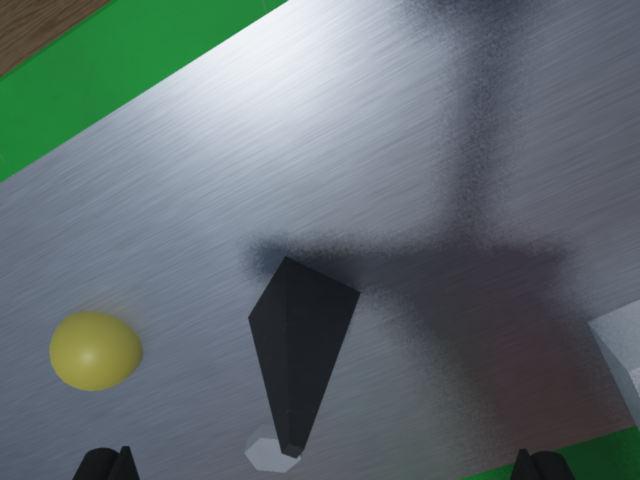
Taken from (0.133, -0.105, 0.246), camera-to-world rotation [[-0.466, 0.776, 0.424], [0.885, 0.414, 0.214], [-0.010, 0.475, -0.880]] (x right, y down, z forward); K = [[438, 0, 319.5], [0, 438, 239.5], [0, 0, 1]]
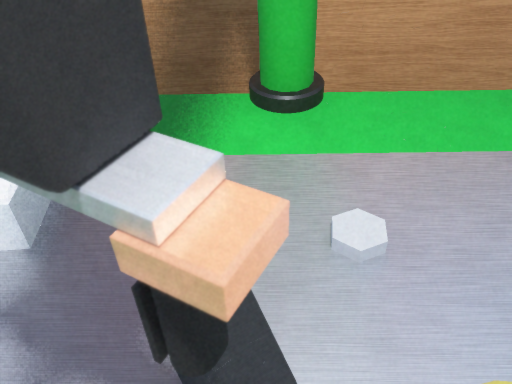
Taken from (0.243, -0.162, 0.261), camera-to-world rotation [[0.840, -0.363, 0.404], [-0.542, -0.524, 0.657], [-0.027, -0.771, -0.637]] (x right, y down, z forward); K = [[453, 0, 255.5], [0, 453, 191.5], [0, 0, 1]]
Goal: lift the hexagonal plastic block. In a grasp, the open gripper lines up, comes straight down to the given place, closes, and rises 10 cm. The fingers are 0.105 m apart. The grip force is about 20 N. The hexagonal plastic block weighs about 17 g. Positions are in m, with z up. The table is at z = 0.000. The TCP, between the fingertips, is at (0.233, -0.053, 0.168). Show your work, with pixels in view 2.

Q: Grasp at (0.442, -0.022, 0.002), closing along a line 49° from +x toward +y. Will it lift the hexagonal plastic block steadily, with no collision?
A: Open fingertips: (393, 325) and (382, 217)
Their height above the table: 0.002 m
Way in: clear.
The fingers overlap it by 0.011 m from their tips.
They meet a corner or a slope.
That's too steep for friction to hold.
Answer: No.
